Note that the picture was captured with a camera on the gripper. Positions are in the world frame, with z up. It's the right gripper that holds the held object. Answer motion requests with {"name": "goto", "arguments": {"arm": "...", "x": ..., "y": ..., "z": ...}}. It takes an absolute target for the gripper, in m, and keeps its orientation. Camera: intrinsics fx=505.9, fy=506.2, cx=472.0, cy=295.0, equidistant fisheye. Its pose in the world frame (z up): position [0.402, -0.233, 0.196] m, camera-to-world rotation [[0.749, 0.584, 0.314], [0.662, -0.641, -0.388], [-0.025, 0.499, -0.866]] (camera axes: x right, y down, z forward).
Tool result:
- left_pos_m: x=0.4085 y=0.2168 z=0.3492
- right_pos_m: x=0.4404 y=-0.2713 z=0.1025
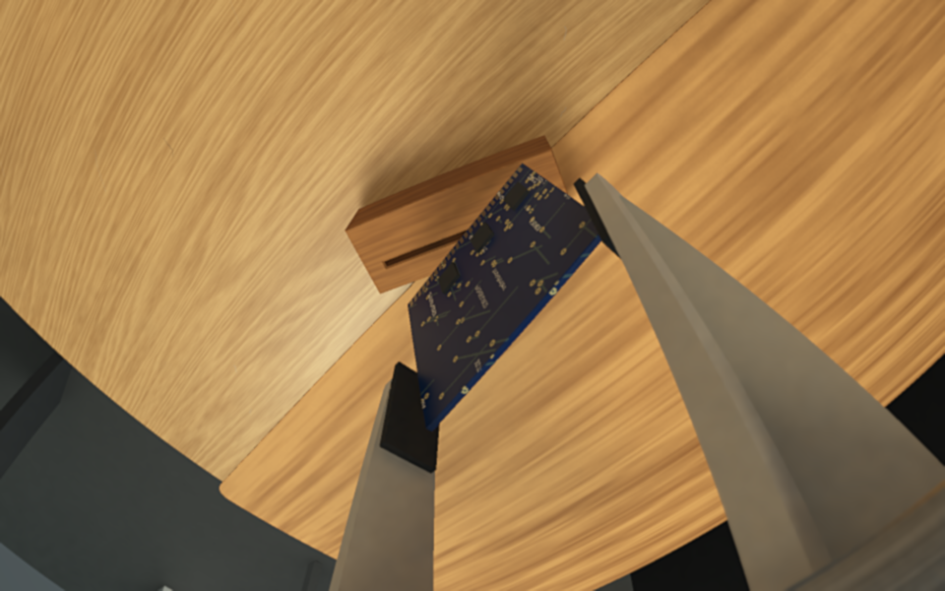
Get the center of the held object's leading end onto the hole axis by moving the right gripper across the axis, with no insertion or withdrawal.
{"name": "goto", "arguments": {"arm": "right", "x": 0.4417, "y": -0.2738, "z": 0.1025}}
